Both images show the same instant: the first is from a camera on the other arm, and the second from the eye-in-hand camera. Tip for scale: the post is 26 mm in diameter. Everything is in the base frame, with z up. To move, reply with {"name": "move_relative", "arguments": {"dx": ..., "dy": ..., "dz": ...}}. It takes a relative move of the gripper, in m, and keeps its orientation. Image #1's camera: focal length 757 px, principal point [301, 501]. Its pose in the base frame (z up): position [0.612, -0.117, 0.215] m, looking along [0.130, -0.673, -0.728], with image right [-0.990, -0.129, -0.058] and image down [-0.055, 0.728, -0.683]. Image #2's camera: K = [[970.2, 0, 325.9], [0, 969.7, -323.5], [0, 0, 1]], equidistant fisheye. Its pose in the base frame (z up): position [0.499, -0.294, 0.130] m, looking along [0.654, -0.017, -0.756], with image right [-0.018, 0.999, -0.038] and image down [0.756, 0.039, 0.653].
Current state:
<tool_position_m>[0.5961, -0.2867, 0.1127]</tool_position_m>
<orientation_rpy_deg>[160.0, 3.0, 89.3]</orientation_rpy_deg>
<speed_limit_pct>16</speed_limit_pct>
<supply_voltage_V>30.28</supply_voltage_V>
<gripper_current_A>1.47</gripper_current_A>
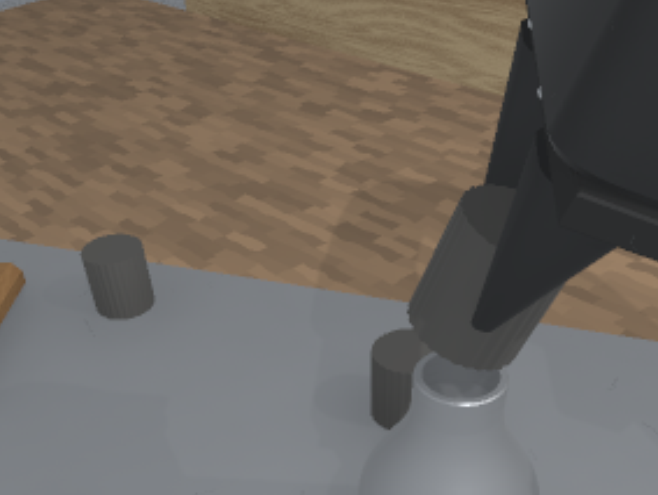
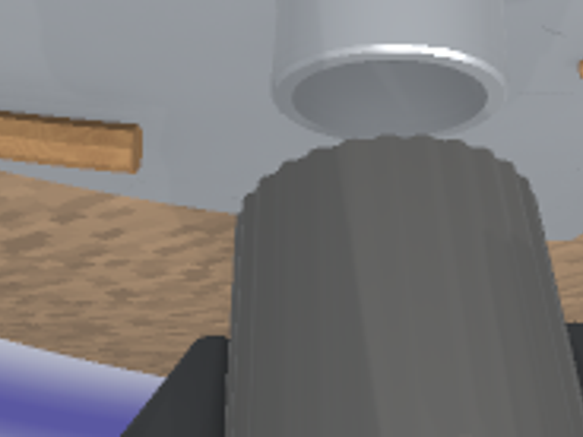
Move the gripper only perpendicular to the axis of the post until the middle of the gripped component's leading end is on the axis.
{"name": "move_relative", "arguments": {"dx": -0.0009, "dy": 0.0001, "dz": 0.0000}}
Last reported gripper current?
1.47 A
